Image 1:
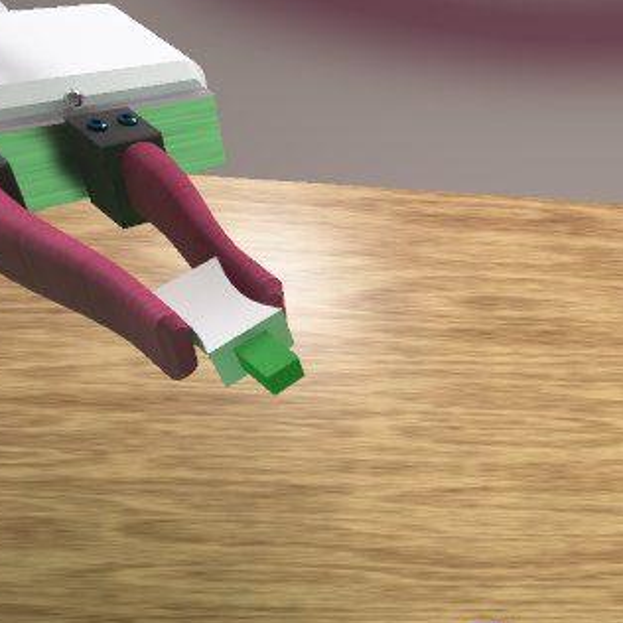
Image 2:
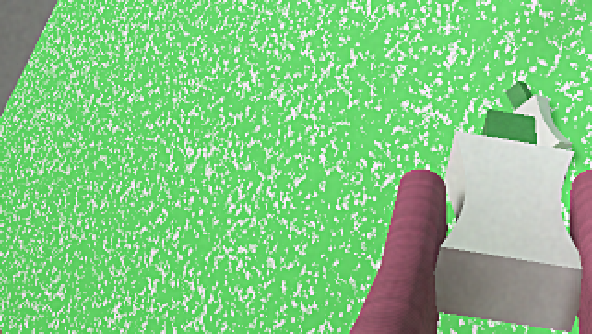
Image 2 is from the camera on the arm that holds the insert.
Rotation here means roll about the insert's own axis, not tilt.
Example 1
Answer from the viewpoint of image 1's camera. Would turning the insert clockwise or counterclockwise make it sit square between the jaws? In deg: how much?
clockwise, 12°

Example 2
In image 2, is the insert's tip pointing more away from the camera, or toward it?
away

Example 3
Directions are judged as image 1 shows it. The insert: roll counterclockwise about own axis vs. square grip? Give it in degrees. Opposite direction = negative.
+12
